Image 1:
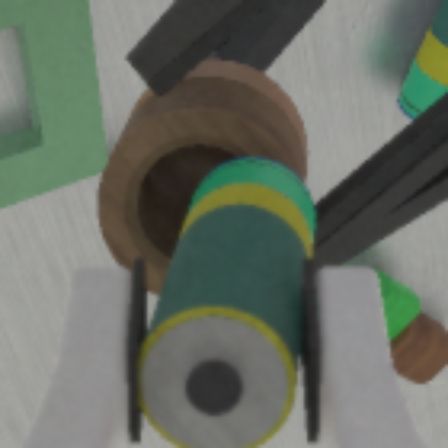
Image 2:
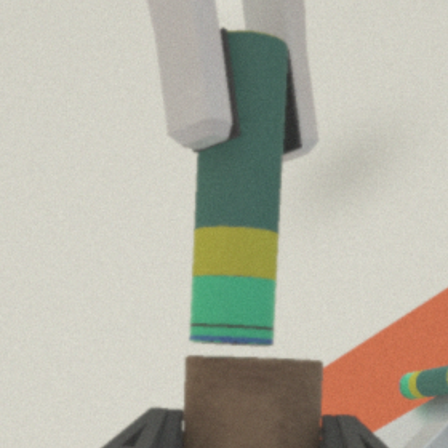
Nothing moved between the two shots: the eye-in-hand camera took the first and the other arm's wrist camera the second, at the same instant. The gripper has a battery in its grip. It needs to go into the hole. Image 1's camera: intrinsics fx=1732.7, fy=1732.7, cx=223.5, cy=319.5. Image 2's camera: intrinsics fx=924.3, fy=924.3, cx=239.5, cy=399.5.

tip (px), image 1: [253, 216]
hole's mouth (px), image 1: [199, 210]
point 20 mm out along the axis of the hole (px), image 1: [185, 265]
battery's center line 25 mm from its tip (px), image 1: [236, 289]
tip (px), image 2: [231, 344]
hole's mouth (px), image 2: [254, 358]
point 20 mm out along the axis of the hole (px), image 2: [258, 242]
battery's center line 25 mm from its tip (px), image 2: [238, 195]
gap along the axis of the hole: 2.2 mm
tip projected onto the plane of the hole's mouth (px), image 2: [230, 357]
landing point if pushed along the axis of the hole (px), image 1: [254, 210]
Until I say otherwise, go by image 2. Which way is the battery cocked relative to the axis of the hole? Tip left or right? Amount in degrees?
1 degree left
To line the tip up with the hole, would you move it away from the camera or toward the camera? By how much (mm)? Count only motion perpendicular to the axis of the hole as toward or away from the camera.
4.8 mm away
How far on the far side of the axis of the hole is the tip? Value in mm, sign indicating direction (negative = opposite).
-4.8
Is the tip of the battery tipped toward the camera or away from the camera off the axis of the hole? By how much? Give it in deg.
1 degree toward
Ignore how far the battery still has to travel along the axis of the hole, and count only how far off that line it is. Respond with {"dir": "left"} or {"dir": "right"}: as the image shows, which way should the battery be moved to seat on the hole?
{"dir": "right"}
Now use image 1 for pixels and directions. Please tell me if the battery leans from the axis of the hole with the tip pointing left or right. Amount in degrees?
1 degree right
